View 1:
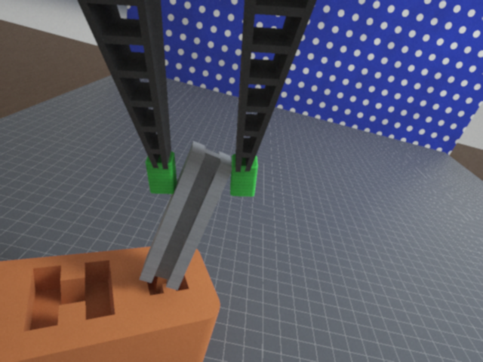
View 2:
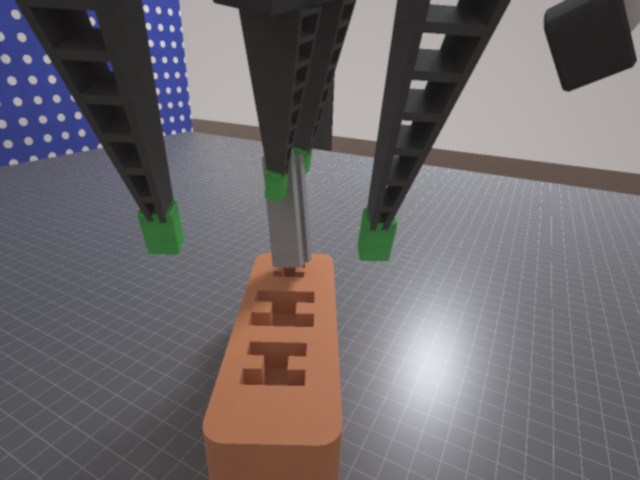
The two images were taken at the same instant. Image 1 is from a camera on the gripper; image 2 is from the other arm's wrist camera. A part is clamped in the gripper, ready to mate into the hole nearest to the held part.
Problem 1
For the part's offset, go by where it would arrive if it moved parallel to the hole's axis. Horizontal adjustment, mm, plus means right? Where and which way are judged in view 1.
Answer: 3 mm

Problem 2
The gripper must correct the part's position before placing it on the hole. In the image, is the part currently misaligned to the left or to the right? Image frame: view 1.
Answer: To the left

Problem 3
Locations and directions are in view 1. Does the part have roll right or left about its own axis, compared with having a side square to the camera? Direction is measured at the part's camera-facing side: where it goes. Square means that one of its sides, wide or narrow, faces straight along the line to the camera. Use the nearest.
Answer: Right

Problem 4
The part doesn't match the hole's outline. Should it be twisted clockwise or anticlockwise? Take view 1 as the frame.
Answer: anticlockwise

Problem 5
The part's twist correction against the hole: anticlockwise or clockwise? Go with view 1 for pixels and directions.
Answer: The twist correction is anticlockwise.

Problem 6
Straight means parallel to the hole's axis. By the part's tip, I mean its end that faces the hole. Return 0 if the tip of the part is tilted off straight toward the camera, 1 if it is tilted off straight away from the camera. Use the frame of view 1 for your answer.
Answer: 0

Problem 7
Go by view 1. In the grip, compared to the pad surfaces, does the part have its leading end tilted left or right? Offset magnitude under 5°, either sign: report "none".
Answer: Left

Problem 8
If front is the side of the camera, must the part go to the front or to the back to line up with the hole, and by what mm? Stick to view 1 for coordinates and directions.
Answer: To the back, 3 mm.

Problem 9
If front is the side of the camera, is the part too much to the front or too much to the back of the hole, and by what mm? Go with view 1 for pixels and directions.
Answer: Too much to the front, 3 mm.

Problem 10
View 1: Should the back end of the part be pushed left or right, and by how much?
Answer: Left, 11°

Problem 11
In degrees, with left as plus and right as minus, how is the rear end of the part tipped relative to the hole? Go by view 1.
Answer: -11°

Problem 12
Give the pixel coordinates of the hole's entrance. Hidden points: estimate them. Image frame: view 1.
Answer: [166, 277]

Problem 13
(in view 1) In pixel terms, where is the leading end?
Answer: [161, 273]

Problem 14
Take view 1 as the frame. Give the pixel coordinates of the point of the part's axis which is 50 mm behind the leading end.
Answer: [200, 182]

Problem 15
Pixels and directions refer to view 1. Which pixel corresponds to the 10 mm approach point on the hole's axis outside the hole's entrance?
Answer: [168, 262]

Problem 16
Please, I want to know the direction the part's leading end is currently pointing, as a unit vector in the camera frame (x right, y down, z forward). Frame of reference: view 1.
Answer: [-0.41, 0.87, 0.27]

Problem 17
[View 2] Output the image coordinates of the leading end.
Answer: [292, 263]

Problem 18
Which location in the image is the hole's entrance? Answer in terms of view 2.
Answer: [289, 269]

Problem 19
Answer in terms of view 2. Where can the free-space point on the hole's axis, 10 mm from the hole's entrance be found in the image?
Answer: [289, 254]

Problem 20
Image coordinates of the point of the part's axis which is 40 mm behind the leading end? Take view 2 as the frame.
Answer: [286, 197]

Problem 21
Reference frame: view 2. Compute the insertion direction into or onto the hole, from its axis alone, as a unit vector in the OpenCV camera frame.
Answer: [-0.03, 0.91, 0.42]

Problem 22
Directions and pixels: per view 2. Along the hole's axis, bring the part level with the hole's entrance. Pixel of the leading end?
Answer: [292, 272]

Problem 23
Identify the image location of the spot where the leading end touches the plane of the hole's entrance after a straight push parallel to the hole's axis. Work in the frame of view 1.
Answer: [159, 281]

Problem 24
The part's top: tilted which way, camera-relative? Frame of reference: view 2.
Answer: Away from the camera.

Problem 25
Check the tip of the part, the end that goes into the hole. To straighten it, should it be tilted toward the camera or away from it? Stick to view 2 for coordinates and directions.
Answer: Away from it

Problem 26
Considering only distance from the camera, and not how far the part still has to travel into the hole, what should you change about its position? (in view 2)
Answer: Move it farther from the camera
